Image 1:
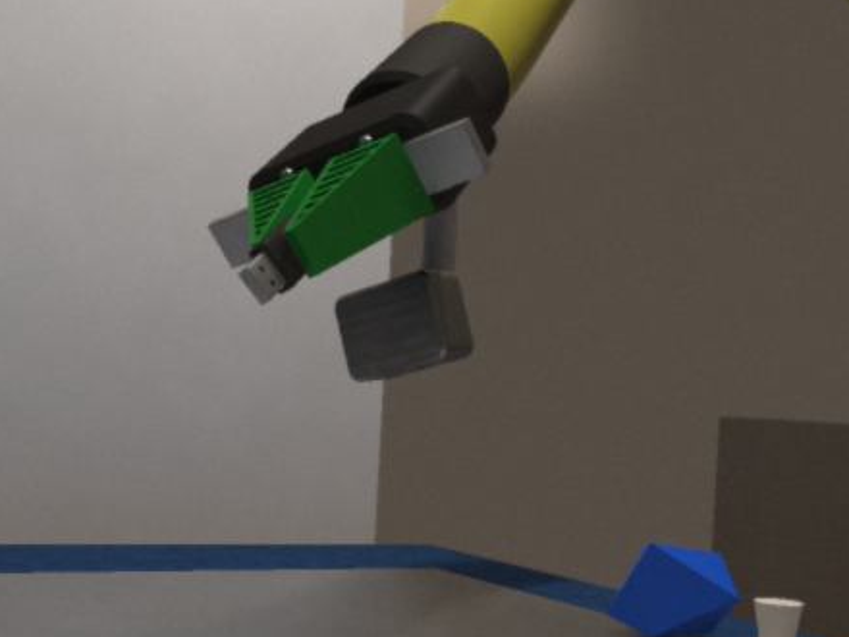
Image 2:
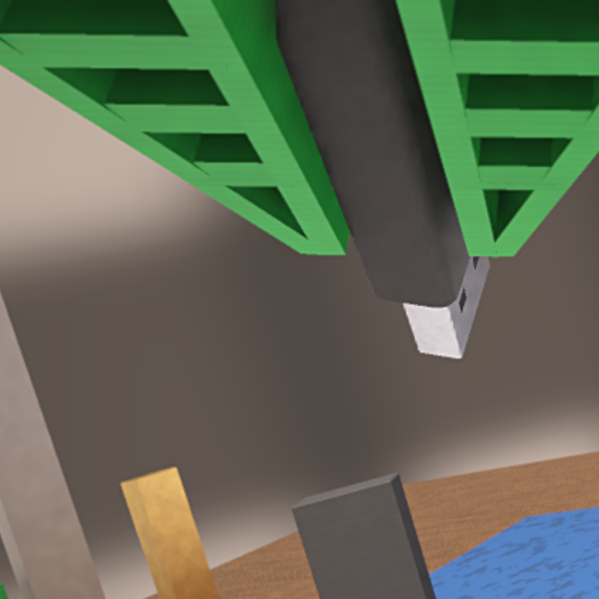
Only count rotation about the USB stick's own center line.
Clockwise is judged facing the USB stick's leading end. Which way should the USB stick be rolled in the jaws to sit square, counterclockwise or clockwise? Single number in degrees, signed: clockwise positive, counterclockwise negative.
10
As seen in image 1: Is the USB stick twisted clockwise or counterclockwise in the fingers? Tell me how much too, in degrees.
Counterclockwise, 10°
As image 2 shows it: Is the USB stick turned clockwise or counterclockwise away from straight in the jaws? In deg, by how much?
Clockwise, 10°
